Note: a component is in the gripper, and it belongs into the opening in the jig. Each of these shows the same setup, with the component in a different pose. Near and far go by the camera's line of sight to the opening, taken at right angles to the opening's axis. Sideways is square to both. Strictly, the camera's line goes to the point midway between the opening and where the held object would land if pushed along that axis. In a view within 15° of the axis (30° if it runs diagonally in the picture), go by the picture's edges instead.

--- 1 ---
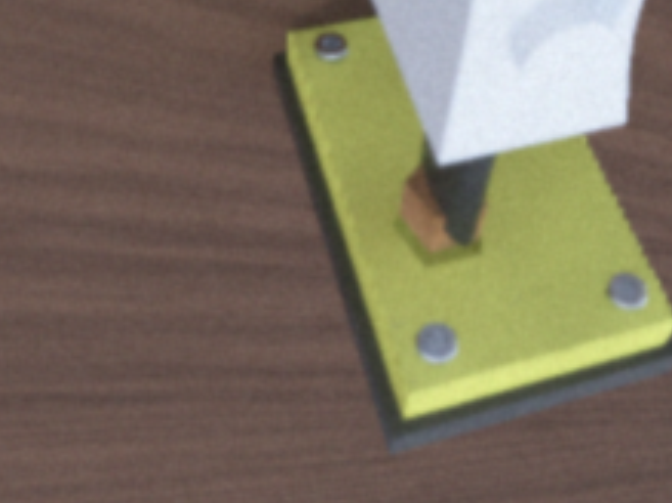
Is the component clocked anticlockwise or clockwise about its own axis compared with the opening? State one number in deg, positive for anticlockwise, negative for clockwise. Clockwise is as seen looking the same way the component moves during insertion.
0
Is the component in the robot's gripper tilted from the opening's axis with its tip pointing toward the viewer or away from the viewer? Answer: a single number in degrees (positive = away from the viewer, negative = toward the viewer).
0

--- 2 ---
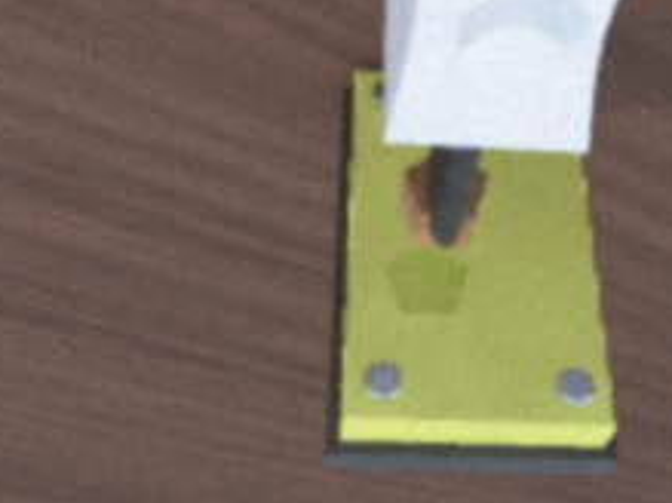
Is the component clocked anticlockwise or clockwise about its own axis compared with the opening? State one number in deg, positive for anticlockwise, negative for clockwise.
0
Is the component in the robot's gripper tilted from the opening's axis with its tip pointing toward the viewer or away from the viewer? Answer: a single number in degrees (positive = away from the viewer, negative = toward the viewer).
0

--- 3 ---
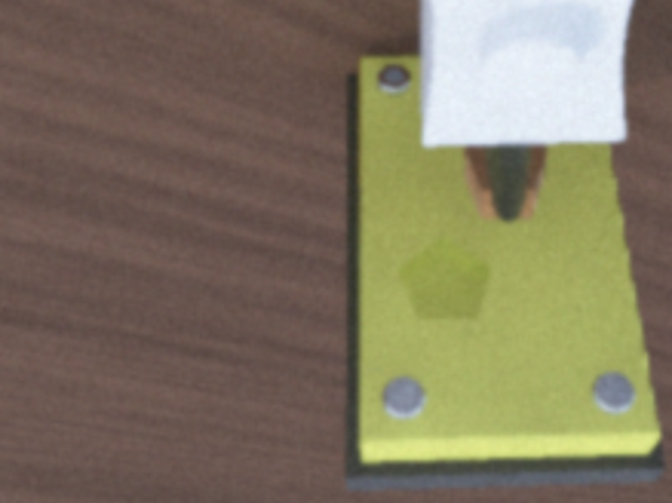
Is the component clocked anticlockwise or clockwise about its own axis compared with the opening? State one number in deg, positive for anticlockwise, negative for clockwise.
-2
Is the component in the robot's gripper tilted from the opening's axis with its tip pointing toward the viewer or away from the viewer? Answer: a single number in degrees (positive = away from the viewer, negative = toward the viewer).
4

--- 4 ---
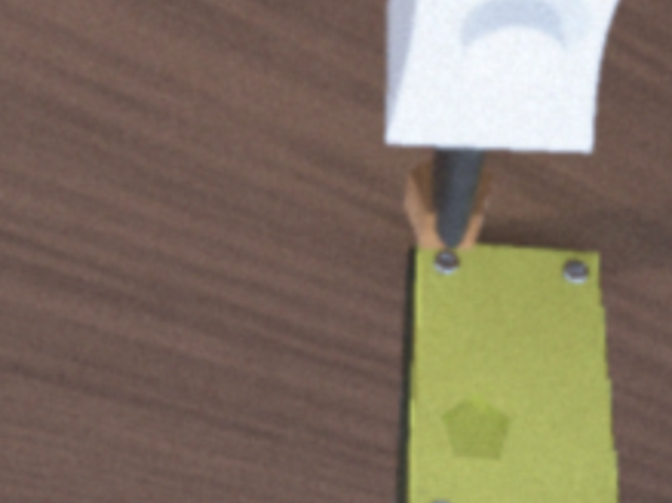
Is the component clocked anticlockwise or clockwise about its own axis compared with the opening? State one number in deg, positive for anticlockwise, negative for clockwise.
2

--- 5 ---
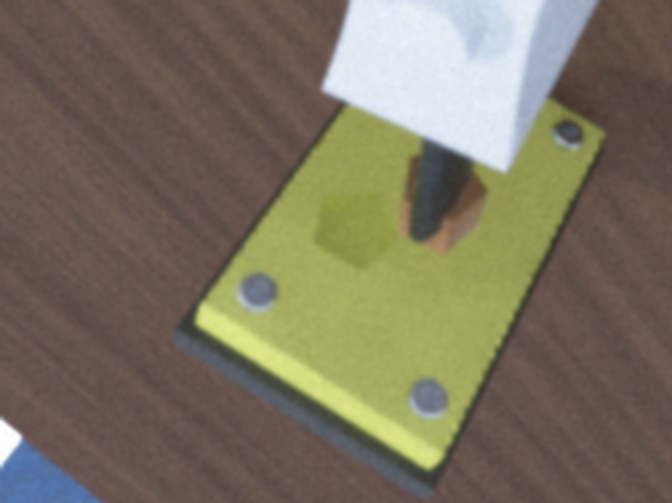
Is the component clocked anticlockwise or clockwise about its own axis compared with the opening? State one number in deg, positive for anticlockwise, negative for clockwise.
1
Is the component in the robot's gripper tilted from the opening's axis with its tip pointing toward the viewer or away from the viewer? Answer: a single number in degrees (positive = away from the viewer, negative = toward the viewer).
-1

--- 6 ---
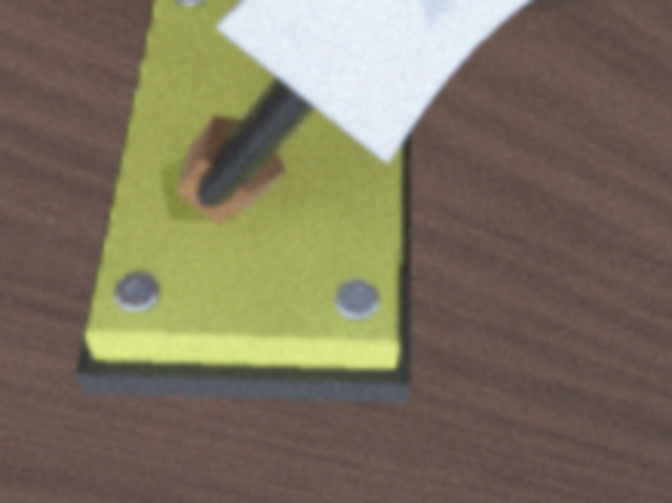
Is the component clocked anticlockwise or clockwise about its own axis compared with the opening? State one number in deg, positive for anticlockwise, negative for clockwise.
-24
